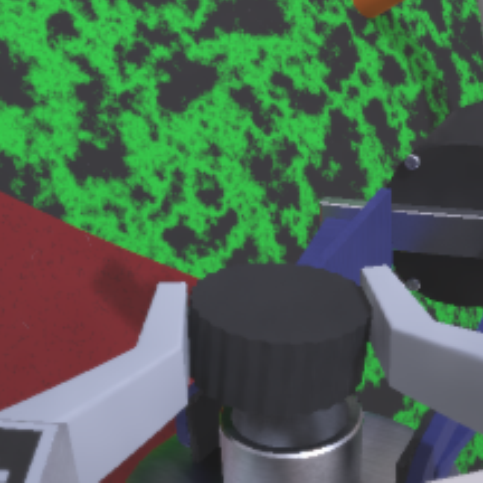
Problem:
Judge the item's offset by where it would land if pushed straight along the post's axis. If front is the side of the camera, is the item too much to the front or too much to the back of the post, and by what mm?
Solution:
Too much to the back, 5.4 mm.
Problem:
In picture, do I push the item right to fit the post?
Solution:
Yes
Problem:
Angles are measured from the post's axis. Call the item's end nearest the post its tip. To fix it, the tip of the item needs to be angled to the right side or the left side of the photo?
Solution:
It needs to be angled to the right side.
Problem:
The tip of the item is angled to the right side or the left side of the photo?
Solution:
It is angled to the left side.
